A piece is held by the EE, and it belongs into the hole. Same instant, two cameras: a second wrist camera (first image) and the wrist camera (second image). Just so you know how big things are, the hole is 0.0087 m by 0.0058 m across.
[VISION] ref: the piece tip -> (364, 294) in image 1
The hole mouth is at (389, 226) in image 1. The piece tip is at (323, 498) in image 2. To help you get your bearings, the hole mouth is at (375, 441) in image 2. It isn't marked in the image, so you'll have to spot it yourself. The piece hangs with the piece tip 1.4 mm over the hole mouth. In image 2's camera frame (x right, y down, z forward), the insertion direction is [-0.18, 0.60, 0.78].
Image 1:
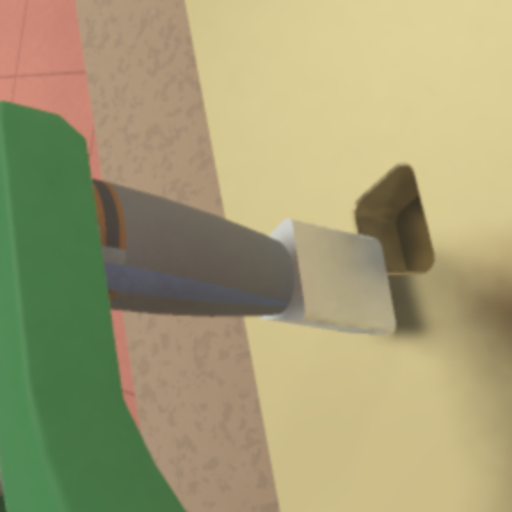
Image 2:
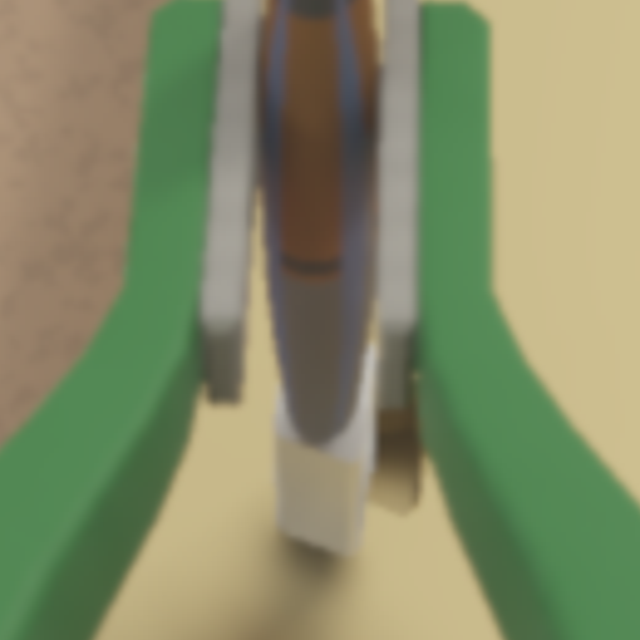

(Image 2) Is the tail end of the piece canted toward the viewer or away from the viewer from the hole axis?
away
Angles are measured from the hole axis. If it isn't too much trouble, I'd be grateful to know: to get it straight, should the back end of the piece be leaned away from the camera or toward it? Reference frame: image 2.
Toward
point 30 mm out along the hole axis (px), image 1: (95, 168)
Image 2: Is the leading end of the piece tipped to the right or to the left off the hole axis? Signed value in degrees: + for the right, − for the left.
5.0
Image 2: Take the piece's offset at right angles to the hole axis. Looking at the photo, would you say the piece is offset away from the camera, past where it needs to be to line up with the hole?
No
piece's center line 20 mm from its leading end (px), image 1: (159, 255)
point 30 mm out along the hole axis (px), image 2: (428, 135)
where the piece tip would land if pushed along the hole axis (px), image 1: (375, 295)
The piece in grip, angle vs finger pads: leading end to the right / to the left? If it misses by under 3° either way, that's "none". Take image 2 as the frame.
none
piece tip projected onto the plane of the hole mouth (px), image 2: (321, 509)
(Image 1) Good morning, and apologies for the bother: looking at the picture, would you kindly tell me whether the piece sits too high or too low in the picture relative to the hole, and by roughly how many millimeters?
Too low, by 5 mm
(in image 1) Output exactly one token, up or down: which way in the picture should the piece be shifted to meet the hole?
up
